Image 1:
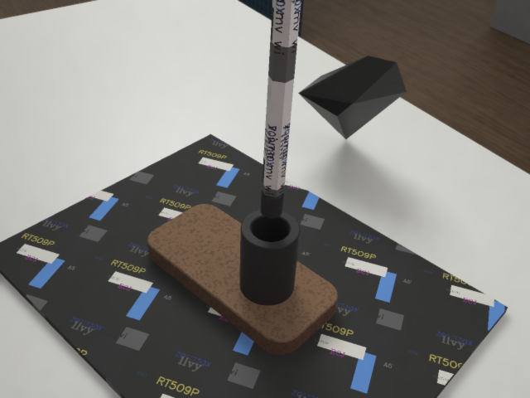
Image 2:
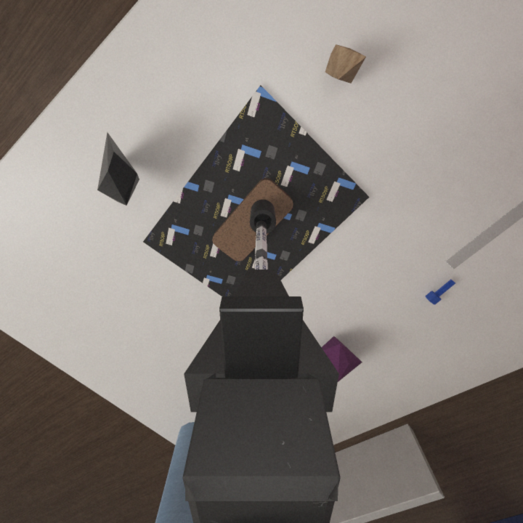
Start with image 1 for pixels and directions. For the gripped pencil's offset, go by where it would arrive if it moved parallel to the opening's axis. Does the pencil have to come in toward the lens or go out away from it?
in
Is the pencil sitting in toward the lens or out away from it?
out
